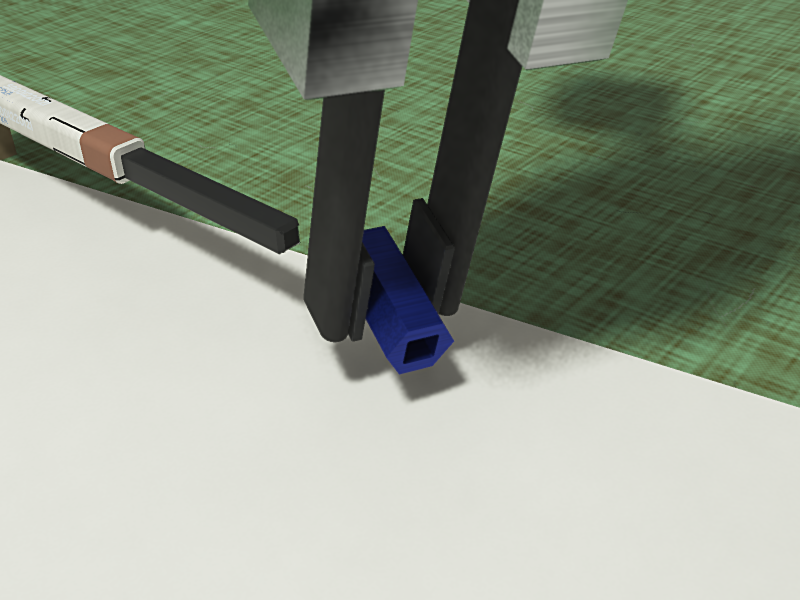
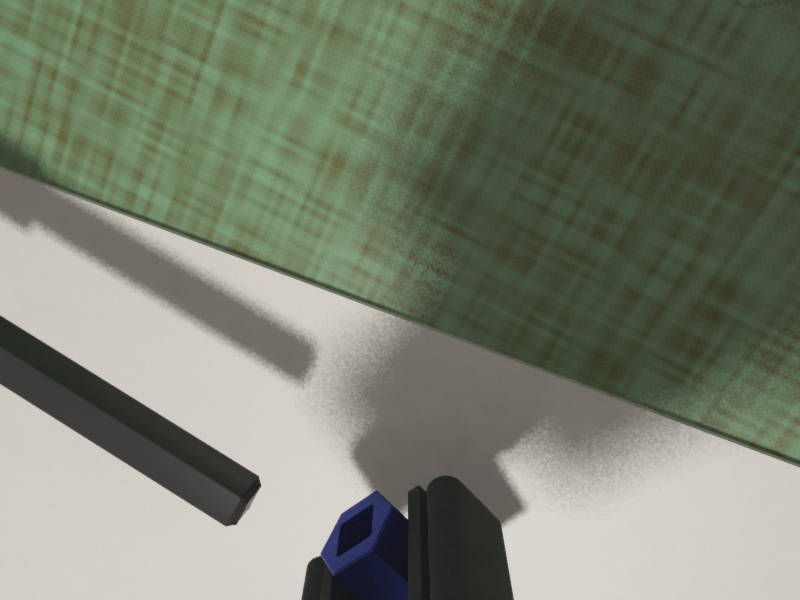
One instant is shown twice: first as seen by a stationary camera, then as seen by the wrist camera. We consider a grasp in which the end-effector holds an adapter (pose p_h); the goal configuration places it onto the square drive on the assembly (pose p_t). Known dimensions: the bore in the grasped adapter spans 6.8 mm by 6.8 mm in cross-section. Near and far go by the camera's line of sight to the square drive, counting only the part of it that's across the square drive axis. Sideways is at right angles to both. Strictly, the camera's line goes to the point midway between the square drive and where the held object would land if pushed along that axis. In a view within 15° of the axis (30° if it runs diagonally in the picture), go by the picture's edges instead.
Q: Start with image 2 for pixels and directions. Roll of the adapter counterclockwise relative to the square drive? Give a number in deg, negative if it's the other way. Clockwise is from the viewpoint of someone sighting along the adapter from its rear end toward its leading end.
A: -1

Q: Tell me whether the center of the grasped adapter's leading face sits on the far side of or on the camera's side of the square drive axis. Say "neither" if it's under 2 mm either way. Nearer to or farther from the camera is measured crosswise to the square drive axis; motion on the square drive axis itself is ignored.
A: camera's side

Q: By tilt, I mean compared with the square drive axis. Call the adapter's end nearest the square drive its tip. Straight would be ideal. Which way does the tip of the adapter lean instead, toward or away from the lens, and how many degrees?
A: Toward the lens, 27°

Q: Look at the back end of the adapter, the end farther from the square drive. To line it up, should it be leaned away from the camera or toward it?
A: Toward it

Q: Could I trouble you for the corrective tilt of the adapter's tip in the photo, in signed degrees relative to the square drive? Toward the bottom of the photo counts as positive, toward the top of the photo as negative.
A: +8°

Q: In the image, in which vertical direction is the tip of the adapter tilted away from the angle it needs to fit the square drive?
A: Up
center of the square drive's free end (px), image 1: (291, 238)
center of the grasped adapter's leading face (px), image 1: (364, 250)
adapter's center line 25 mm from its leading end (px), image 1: (413, 336)
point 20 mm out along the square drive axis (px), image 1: (358, 270)
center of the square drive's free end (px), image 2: (249, 504)
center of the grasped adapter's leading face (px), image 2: (355, 530)
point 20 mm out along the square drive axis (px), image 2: (362, 575)
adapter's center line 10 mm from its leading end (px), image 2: (399, 570)
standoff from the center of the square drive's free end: 15.6 mm
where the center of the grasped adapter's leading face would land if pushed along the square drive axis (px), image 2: (265, 474)
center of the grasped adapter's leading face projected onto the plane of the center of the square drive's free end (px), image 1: (313, 226)

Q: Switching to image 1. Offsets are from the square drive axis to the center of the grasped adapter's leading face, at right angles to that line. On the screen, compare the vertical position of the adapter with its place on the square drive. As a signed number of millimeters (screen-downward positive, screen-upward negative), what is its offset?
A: -4.2 mm

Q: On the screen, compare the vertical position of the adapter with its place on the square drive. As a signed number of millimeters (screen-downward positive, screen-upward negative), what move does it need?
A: +4.2 mm
